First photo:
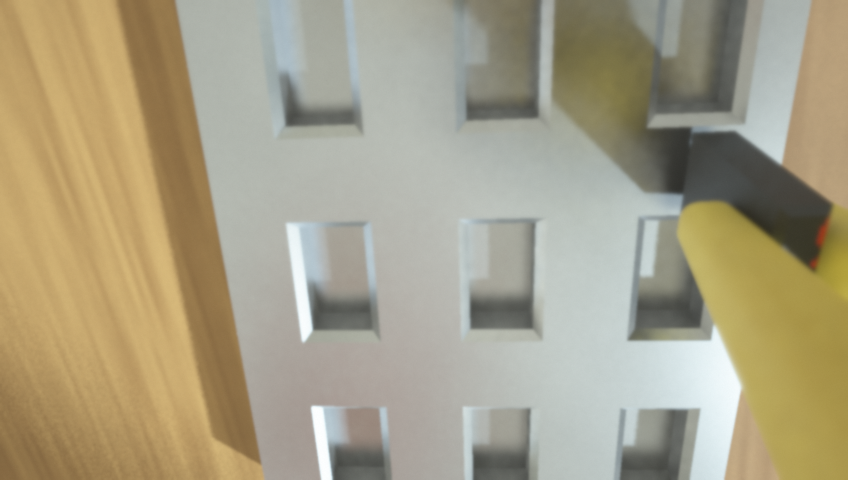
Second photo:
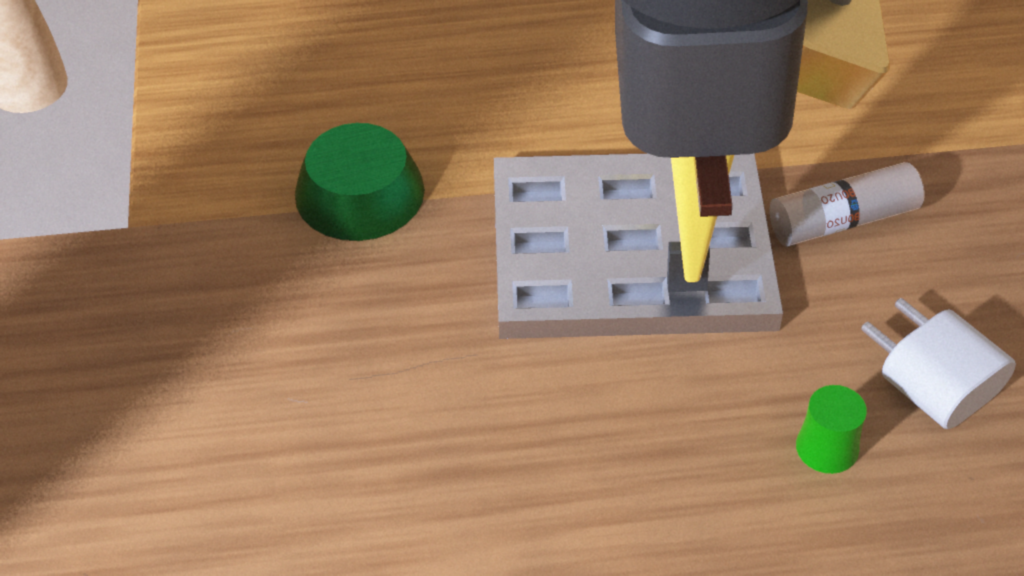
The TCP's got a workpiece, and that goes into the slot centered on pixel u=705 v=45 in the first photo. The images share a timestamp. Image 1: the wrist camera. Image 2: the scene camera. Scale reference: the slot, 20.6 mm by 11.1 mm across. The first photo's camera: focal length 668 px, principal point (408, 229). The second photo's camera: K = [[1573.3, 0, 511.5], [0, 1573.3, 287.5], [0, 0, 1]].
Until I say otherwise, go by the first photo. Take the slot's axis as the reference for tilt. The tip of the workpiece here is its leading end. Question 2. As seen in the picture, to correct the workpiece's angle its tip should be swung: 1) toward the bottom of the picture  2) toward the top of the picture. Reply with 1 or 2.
1
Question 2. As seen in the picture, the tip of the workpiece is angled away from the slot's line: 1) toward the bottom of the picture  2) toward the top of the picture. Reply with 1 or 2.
2
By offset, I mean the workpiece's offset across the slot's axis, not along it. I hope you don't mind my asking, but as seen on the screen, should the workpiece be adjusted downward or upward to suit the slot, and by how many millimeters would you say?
Upward, 19.0 mm
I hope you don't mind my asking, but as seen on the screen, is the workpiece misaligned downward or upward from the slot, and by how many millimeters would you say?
Downward, 19.0 mm
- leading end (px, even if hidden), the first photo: (703, 178)
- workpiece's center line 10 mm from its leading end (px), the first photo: (731, 206)
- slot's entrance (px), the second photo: (733, 288)
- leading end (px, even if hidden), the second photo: (686, 286)
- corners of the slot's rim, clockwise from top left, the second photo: (706, 278), (757, 277), (761, 298), (709, 300)
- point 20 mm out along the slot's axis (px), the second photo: (739, 255)
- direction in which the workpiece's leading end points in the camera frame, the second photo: [0.06, 0.59, 0.81]
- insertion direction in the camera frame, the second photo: [0.01, 0.64, 0.77]
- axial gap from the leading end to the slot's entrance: 3.1 mm
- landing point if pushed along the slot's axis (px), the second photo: (686, 291)
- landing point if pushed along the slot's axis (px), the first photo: (696, 171)
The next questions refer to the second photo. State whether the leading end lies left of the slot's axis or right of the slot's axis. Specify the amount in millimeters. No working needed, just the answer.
left, 18.5 mm
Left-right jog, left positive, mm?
-18.5 mm
